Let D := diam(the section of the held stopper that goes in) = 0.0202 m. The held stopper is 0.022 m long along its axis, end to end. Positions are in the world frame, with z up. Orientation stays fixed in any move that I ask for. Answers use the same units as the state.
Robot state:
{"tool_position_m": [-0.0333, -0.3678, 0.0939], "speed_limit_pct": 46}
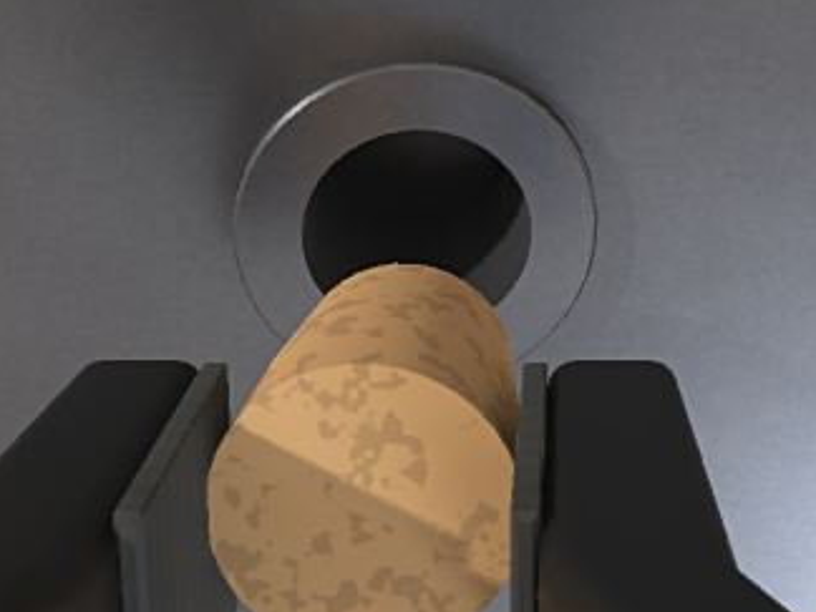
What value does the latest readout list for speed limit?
46%
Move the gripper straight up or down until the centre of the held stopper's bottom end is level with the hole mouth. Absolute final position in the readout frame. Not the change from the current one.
[-0.0333, -0.3678, 0.0820]
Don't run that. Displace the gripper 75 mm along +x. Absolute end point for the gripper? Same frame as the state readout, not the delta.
[0.0417, -0.3678, 0.0939]
